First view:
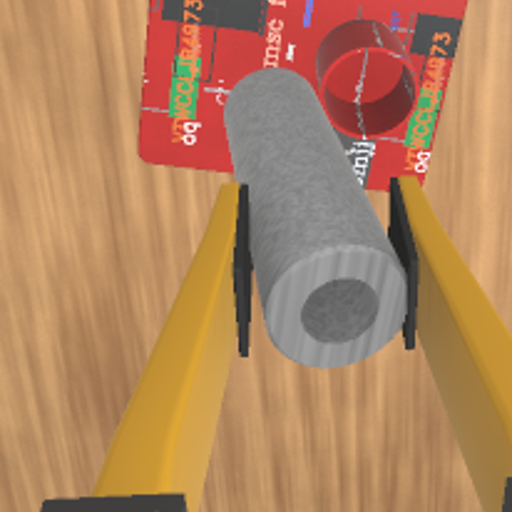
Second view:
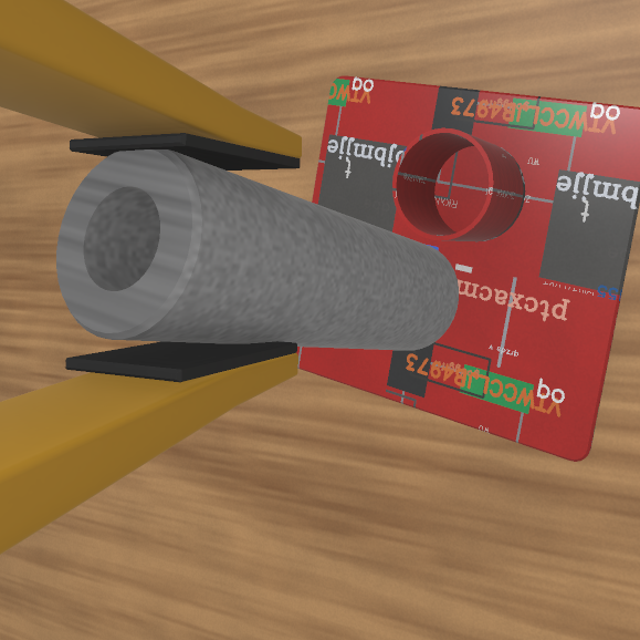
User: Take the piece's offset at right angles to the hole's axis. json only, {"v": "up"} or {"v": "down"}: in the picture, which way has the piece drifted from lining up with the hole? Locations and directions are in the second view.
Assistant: {"v": "down"}

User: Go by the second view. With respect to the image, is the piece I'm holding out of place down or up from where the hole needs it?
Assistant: down

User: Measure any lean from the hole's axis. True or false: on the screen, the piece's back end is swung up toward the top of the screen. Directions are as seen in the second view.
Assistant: True

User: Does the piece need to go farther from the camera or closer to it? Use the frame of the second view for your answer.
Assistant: Closer to the camera, by 1.0 mm.

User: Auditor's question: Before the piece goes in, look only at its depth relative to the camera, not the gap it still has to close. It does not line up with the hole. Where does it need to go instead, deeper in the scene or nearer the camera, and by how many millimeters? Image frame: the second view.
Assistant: Nearer the camera, 1.0 mm
